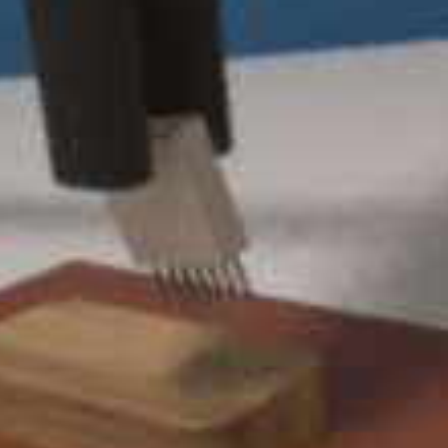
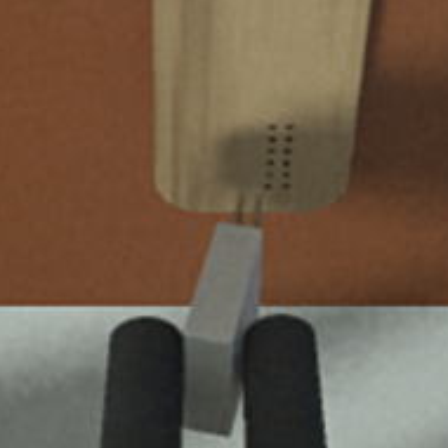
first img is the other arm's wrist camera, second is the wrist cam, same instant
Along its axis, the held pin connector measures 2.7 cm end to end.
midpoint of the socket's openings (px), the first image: (227, 364)
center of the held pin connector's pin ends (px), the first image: (211, 304)
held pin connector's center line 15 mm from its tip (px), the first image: (172, 209)
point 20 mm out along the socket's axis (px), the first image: (213, 235)
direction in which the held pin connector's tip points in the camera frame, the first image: [0.27, 0.82, 0.51]
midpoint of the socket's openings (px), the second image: (279, 158)
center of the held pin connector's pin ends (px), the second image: (249, 232)
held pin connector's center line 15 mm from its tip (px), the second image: (227, 311)
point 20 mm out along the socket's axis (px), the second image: (287, 268)
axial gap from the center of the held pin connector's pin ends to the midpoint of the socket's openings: 11.7 mm
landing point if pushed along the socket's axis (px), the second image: (246, 170)
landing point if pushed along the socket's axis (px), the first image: (220, 379)

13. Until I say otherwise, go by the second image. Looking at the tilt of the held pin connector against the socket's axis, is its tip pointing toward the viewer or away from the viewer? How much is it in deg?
8.9° away

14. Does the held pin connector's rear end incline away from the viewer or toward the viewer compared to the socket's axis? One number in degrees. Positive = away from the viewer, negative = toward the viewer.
-8.9

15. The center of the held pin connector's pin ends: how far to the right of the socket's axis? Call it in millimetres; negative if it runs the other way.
-5.0

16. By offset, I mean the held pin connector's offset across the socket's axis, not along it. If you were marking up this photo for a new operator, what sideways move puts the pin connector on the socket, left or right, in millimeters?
Right, 5.0 mm

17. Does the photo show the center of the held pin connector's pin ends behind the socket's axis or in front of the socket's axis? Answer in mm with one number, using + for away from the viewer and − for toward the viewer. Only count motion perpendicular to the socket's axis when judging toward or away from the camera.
2.2

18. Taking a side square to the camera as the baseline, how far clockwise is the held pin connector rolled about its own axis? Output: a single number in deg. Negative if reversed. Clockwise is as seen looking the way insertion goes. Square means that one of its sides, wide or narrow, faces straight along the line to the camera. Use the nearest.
-10.5
